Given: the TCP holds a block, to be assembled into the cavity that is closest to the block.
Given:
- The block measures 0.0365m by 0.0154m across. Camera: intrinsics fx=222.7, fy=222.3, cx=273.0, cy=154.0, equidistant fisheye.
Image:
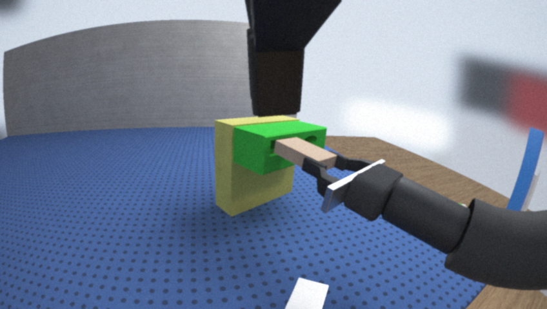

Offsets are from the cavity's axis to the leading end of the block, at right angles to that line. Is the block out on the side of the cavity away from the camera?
No

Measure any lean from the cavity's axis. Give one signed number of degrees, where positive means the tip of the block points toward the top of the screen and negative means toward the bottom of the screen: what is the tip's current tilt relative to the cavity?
6.6

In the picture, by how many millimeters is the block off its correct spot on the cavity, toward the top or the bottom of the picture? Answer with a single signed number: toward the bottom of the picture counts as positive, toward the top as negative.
-3 mm

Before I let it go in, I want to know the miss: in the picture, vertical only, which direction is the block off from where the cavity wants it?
Up

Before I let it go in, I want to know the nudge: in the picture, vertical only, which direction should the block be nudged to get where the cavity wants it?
Down
